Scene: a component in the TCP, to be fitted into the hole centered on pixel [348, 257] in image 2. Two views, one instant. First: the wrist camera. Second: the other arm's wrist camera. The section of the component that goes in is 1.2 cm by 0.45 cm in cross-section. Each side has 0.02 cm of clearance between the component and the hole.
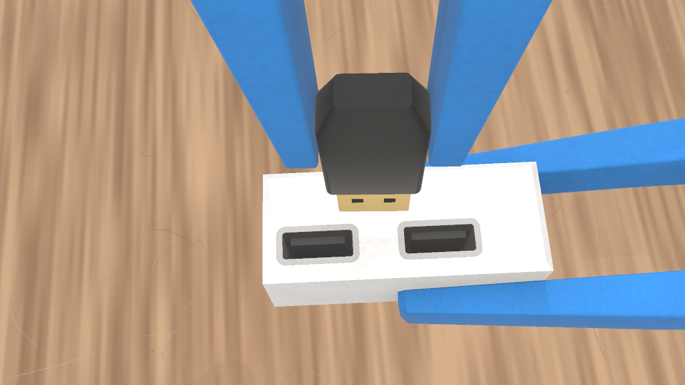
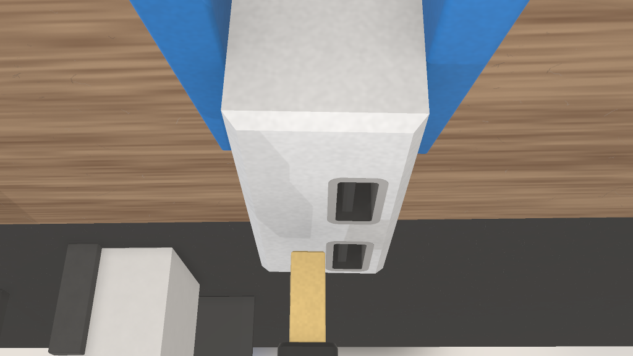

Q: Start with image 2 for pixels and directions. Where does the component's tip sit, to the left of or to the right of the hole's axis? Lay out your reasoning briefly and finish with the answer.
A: Tip at [306, 263], hole at [348, 257]
Gap along the axis ≈ 4.4 mm
Pushed straight in, it lands at [307, 233]
Its miss has a component of 41.1 px to the left
Scale that way ≈ 6.65 px/mm
Offset = 41.1 / 6.65 = 6.2 mm
So: Left
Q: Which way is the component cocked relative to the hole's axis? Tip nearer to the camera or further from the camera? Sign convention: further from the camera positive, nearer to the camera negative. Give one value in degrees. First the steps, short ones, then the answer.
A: If it were straight, the component would be seen about 72° from end-on
It's seen about 74° from end-on
Its rear end leans 74 - 72 = 2° further from the camera, so its tip points nearer to the camera
So: -2
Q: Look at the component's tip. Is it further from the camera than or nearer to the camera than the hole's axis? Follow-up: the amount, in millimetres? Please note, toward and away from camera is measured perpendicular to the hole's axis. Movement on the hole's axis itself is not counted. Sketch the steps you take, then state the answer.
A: Image 2: tip at [306, 263], hole at [348, 257]
Image 1: tip at [373, 199], hole at [317, 244]
Let g be the gap along the axis, d the offset away from image 2's camera, and s the offset to the right in image 2
s ≈ -6.2 mm
In image 2 it looks 0.9 mm out along the axis: 0.95 g + 0.32 d + 0.01 s = 0.9
In image 1 it looks 11.0 mm across the axis (right is positive): -0.99 d - 0.14 s = 11.0
Solving: g = 4.5 mm, d = -10.2 mm
So: Nearer, 10.2 mm
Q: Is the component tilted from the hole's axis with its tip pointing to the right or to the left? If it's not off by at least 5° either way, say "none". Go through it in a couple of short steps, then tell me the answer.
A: Tip at [306, 263]
10 mm back along its center line: [306, 335]
If it were straight, that would be at [304, 335]
The difference has a component of 1.5 px to the right
At about 7.49 px/mm, that's 1.5 / 7.49 = 0.2 mm
Its rear end leans asin(0.2 / 10) = 1° that way, so its tip points to the left
So: none
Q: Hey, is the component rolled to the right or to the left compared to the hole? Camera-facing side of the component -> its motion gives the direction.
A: Right
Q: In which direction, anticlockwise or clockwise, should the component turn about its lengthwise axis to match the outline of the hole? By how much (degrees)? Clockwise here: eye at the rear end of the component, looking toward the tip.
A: Anticlockwise, 3°
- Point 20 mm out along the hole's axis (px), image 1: [310, 204]
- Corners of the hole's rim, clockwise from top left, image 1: [282, 232], [352, 229], [353, 256], [282, 259]
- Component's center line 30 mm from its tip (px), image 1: [372, 122]
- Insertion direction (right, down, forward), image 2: [0.02, -0.90, 0.43]
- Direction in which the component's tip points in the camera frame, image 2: [0.00, -0.91, 0.41]
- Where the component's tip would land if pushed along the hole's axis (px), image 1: [373, 208]
